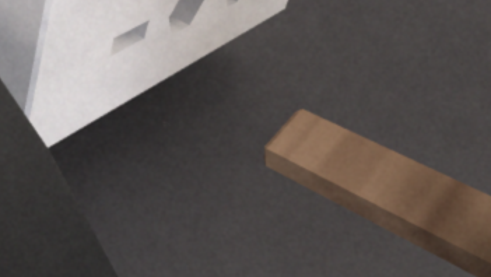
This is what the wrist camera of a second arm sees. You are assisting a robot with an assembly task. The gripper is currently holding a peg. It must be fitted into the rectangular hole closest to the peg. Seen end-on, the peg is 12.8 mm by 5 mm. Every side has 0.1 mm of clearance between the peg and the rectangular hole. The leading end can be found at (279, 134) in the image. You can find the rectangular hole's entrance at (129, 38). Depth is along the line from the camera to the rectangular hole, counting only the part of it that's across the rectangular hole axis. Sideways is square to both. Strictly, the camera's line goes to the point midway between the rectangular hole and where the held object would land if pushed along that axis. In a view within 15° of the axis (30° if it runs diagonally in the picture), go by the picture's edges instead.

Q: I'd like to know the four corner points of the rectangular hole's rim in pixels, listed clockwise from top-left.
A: (113, 38), (149, 20), (144, 38), (109, 57)

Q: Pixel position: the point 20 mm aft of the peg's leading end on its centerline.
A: (391, 190)

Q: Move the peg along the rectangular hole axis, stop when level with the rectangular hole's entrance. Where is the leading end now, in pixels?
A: (124, 42)

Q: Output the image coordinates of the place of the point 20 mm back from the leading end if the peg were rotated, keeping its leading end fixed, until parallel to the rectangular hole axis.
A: (387, 198)

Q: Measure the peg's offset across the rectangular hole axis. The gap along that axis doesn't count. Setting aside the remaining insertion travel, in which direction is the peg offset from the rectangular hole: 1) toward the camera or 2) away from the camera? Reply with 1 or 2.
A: 1

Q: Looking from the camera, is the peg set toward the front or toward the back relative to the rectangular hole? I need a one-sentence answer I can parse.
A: It is set toward the front.

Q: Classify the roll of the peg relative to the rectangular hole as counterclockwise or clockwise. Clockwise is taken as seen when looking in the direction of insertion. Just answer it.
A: counterclockwise

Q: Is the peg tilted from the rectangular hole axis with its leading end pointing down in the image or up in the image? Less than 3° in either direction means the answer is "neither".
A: down

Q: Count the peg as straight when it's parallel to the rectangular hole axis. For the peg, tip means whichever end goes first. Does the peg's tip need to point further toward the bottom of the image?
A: No
